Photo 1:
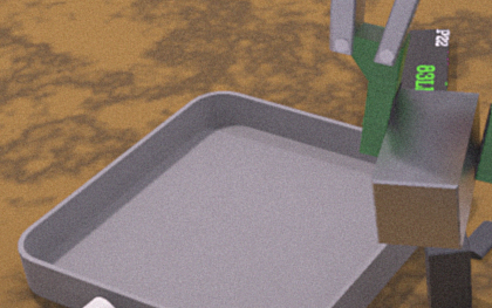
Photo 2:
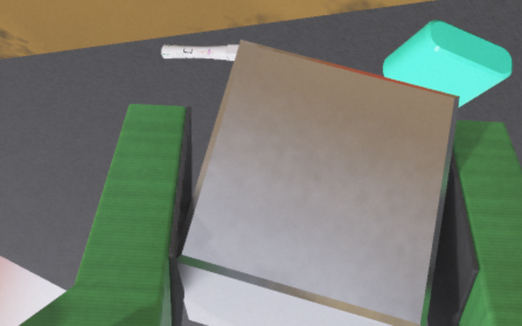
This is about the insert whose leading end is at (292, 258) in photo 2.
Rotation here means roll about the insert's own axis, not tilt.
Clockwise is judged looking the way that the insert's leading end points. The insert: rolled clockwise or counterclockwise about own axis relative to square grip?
Clockwise
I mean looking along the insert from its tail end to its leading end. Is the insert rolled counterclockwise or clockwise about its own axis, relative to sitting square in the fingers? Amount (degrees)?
Clockwise, 12.7°
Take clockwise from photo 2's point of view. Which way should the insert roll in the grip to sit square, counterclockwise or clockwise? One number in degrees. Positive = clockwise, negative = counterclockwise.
-12.7
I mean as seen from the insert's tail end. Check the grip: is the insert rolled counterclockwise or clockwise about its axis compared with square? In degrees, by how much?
Clockwise, 12.7°
